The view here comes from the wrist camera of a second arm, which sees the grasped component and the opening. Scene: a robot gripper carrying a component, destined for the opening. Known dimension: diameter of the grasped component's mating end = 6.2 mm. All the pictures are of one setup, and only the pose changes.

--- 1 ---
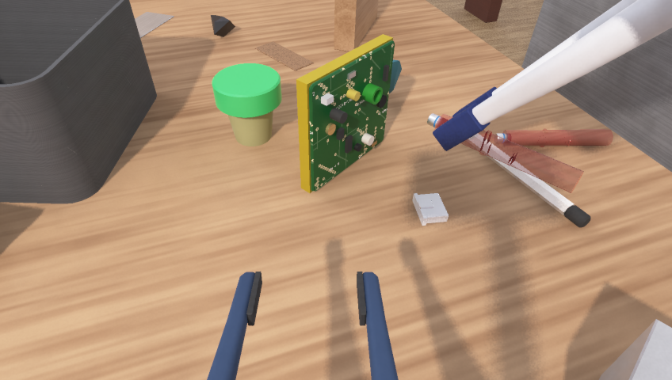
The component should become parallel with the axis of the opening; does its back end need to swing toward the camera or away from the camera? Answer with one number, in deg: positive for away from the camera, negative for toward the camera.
0
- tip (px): (430, 118)
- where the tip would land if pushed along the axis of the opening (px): (377, 96)
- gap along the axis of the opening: 33.8 mm

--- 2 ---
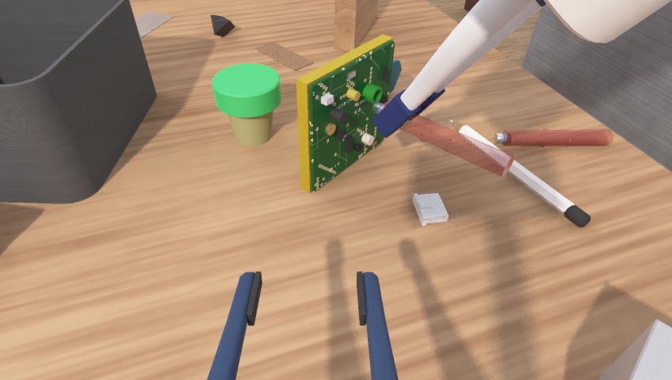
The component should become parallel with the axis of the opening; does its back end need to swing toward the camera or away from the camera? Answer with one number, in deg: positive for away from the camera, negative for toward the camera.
0
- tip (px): (375, 107)
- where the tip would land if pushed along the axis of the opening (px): (364, 102)
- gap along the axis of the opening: 6.9 mm

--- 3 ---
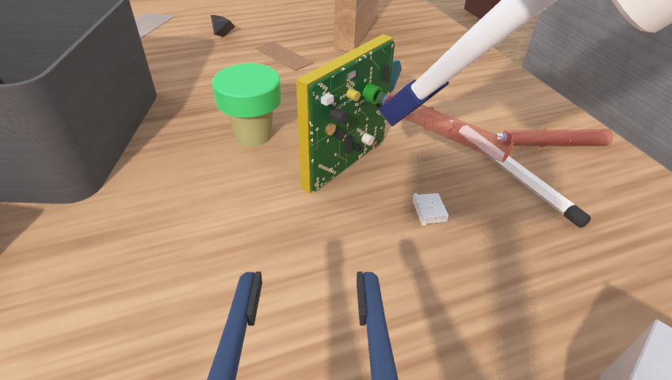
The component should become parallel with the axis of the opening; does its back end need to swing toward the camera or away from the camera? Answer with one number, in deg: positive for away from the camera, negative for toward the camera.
0
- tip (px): (380, 97)
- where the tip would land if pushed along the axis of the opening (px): (377, 96)
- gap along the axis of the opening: 1.9 mm

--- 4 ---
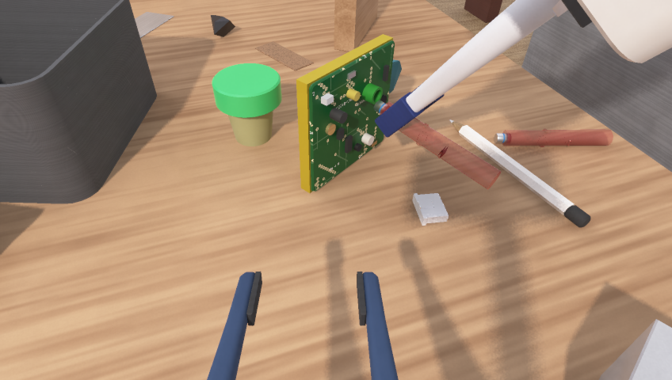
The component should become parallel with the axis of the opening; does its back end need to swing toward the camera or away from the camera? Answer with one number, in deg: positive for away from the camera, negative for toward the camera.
-3
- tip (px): (377, 105)
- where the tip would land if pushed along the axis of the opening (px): (373, 103)
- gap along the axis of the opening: 2.6 mm

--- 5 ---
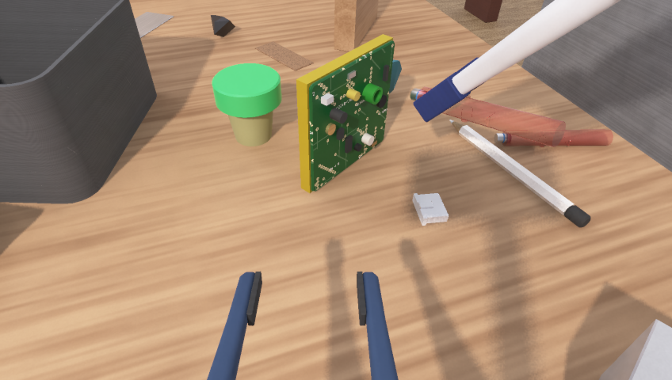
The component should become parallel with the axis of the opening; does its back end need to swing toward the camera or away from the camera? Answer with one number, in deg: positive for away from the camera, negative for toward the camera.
11
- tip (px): (413, 94)
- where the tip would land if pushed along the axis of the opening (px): (379, 80)
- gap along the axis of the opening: 21.9 mm

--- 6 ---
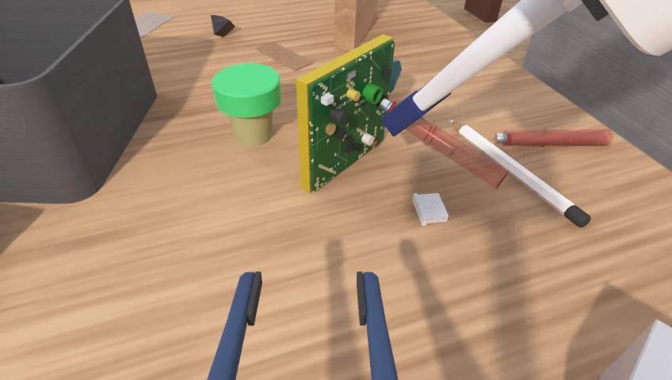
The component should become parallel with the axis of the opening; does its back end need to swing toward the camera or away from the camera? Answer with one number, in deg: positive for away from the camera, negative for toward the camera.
-14
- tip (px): (381, 103)
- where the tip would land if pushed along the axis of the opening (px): (373, 99)
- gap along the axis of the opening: 5.9 mm

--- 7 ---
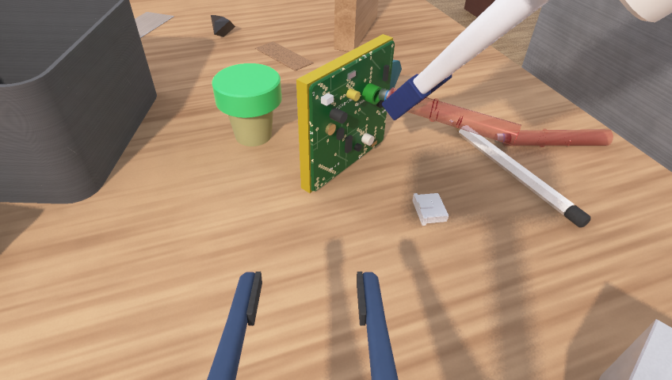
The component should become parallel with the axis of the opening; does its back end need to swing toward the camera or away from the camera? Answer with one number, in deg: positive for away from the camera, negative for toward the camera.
-9
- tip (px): (380, 93)
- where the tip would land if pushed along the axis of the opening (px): (378, 93)
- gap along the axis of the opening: 1.1 mm

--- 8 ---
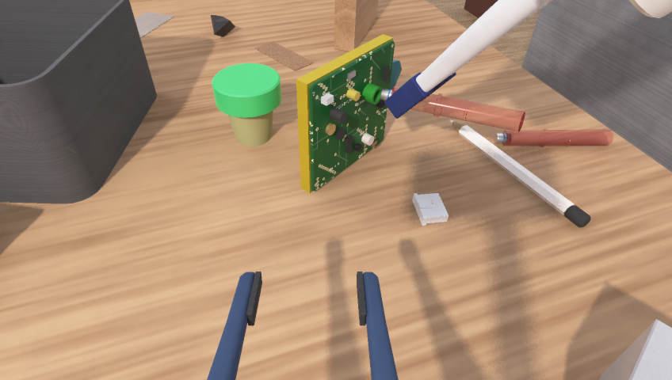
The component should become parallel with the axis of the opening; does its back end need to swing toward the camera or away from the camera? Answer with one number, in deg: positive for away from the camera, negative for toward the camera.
-19
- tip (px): (381, 93)
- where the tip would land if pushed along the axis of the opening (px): (379, 92)
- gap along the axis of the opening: 1.6 mm
